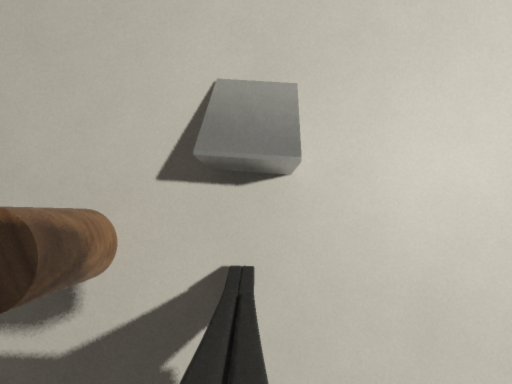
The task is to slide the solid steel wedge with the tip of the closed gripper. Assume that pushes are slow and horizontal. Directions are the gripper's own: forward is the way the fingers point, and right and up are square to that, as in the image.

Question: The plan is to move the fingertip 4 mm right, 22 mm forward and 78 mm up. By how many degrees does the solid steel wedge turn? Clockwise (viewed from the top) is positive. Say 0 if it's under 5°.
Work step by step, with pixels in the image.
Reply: The push goes from (242, 281) to (251, 138).
In the image, it goes mostly up.
The center of mass is at (252, 132). Projected to the push's height, it's at (252, 137).
The push's line passes through the center of mass.
Pushing up, through the center of mass, slides it with almost no turn.
Answer: 0
